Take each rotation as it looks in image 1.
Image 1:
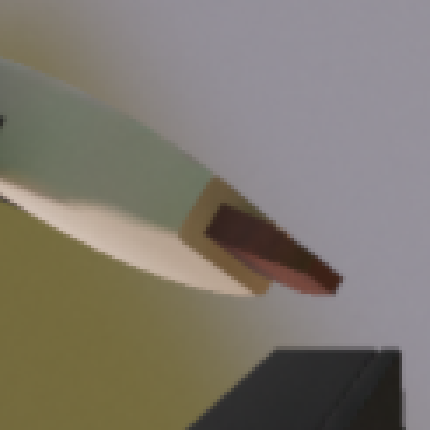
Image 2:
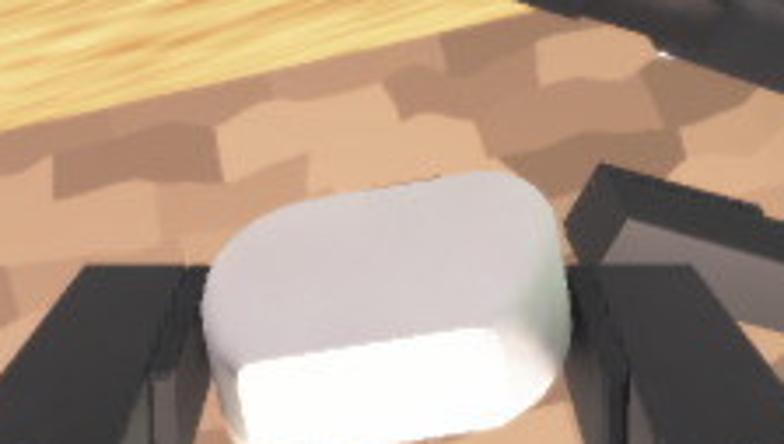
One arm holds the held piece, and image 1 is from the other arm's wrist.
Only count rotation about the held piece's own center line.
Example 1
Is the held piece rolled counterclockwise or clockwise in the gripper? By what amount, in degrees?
11 degrees clockwise
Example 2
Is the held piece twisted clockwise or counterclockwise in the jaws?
clockwise
